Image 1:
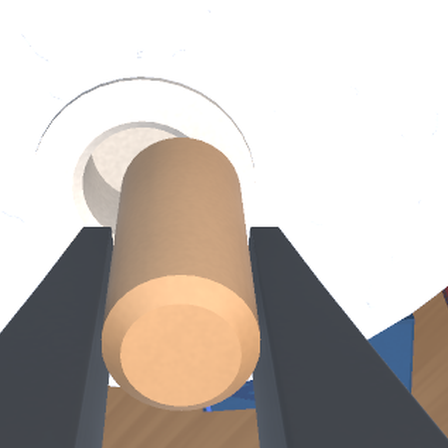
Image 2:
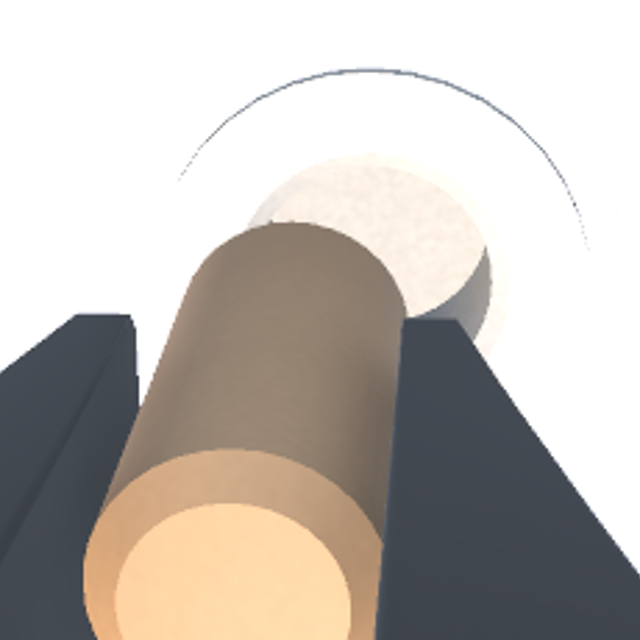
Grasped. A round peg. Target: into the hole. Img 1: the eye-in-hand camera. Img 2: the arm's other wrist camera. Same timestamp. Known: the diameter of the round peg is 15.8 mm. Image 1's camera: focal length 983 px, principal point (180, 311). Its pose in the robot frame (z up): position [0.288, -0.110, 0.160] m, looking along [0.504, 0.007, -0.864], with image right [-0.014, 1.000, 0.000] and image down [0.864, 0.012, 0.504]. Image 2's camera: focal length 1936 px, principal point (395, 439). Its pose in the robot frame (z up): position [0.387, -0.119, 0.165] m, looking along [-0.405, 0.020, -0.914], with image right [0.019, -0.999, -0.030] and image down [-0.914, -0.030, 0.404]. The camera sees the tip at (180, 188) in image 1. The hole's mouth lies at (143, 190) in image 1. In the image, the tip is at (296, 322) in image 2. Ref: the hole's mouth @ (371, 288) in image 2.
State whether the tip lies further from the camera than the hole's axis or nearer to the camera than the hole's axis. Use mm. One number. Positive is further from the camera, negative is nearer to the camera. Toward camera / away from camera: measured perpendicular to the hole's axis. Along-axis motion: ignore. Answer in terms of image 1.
-2
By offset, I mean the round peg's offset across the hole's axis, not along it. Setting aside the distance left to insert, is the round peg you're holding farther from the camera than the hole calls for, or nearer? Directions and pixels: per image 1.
Nearer
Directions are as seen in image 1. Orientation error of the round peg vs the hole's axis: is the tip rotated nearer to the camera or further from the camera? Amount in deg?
0°
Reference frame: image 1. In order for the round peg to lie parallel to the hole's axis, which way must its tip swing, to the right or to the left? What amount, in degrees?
0°
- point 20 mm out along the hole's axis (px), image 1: (138, 256)
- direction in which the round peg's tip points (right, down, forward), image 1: [0.00, -0.50, 0.86]
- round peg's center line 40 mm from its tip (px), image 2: (235, 598)
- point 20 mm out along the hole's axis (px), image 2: (358, 397)
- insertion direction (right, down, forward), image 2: [0.03, -0.40, 0.91]
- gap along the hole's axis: 3 mm
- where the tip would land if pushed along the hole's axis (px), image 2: (299, 307)
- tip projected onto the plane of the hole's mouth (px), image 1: (180, 179)
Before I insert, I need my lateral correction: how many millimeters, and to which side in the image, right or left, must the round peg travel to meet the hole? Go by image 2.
5 mm, right
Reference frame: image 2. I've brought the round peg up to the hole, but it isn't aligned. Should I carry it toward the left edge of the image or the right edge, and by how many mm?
The right edge, 5 mm
